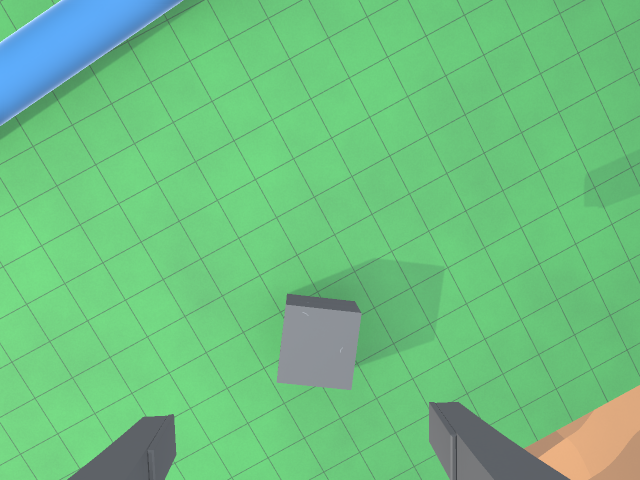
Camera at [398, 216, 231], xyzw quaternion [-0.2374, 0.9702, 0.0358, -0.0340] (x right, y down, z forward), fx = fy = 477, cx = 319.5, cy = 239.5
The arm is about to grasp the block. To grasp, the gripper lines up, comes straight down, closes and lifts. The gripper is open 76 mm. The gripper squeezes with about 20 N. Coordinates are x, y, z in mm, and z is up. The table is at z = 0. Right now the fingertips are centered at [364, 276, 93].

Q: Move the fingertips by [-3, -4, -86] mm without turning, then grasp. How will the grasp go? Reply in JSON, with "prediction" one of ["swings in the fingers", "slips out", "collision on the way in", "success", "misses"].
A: {"prediction": "success"}

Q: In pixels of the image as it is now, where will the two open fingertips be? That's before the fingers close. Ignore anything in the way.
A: [229, 341] and [388, 335]

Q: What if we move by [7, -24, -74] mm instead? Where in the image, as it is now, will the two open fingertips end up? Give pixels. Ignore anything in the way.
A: [227, 301] and [396, 295]
